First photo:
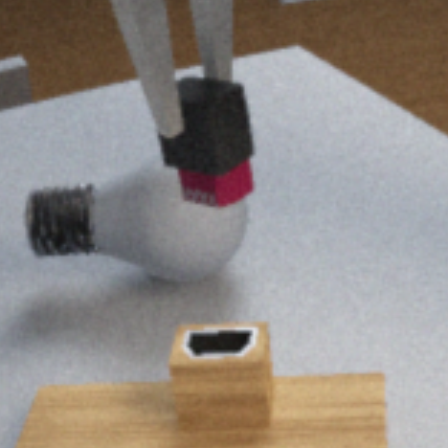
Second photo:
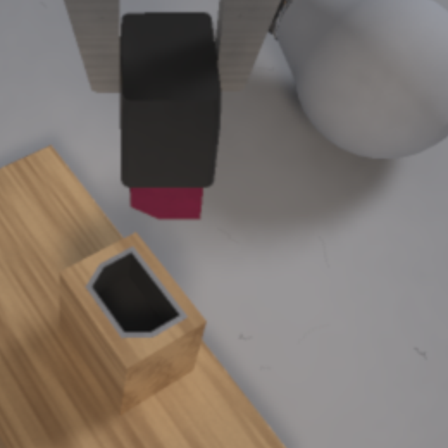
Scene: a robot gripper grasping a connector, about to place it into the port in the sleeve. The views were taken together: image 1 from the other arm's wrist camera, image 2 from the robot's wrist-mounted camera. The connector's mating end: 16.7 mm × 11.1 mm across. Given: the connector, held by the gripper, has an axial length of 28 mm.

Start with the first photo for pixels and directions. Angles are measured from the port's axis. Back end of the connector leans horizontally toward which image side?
Left
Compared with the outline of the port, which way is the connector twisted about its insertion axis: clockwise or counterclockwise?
It's twisted clockwise.
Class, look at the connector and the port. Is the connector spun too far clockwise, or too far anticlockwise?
clockwise
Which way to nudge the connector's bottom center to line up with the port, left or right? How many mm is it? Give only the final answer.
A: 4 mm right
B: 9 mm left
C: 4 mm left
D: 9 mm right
C
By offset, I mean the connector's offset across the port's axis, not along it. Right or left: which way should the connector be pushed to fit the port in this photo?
It should be pushed to the left.
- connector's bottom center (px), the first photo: (215, 195)
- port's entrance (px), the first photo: (219, 342)
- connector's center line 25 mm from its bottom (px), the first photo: (199, 102)
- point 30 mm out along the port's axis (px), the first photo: (206, 242)
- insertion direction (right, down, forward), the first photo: [-0.01, 0.84, 0.54]
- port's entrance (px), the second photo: (131, 296)
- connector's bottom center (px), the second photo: (162, 179)
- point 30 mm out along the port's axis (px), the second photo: (143, 210)
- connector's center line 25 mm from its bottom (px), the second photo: (168, 70)
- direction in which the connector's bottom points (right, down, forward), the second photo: [0.04, 0.71, 0.71]
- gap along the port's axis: 43 mm
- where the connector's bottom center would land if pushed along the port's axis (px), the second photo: (142, 309)
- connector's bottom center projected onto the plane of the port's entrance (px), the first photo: (232, 341)
